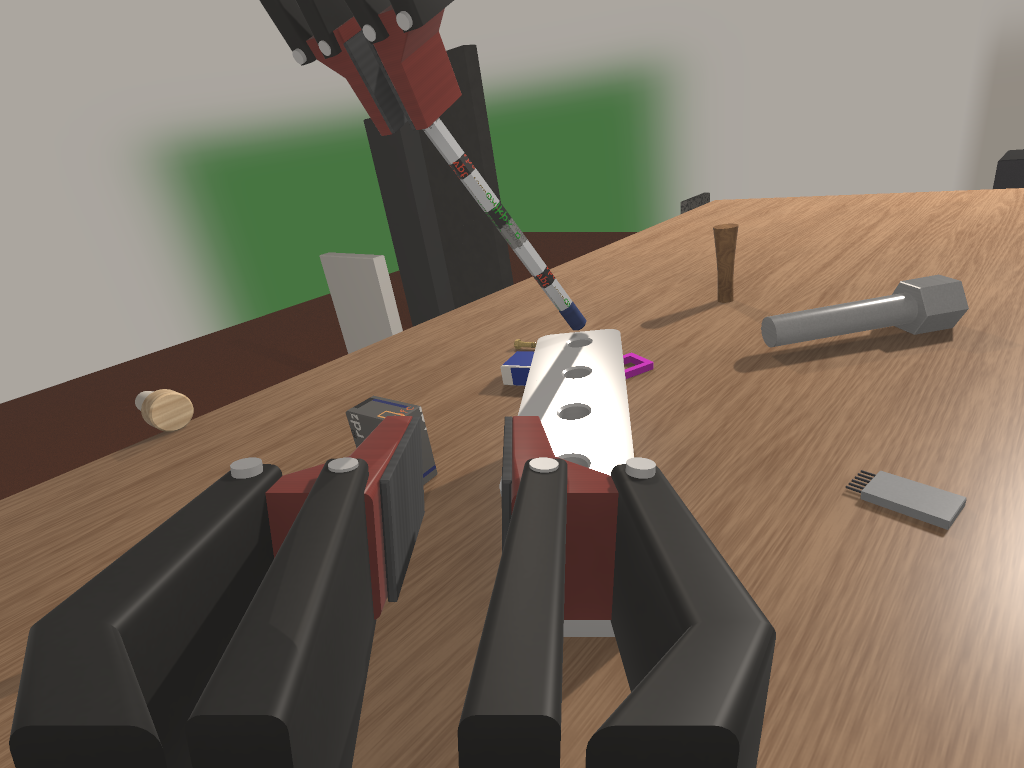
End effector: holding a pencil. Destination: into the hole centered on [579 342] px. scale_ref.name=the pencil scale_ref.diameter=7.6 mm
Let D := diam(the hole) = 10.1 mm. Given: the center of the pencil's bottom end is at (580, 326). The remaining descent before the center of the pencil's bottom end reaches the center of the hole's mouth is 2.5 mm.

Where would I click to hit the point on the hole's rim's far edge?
(578, 338)

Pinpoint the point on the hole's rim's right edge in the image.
(590, 340)

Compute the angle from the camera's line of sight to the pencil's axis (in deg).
62

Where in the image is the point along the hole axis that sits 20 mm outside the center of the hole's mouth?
(574, 297)

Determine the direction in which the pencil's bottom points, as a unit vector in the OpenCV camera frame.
[0.58, 0.66, 0.48]

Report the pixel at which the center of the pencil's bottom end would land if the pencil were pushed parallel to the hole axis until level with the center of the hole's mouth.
(580, 331)

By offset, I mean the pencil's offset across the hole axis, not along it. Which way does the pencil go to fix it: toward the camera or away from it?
Toward the camera, 14 mm.

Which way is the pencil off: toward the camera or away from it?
Away from the camera, 14 mm.

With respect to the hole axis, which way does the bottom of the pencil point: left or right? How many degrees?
26 degrees right

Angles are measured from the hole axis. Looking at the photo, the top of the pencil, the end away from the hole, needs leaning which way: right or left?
right

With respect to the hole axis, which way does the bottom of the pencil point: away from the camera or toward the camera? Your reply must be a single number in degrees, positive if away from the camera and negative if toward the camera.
12

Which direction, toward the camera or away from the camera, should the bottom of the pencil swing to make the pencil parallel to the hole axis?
Toward
